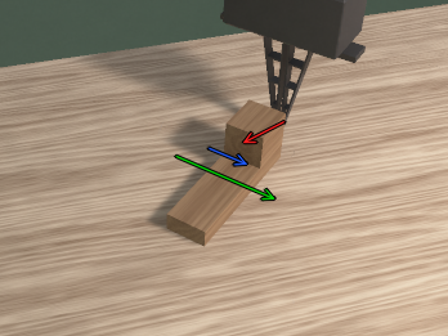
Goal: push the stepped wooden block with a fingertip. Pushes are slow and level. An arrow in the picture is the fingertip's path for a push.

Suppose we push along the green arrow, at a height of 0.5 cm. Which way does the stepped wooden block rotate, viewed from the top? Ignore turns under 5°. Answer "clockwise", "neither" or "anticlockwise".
anticlockwise
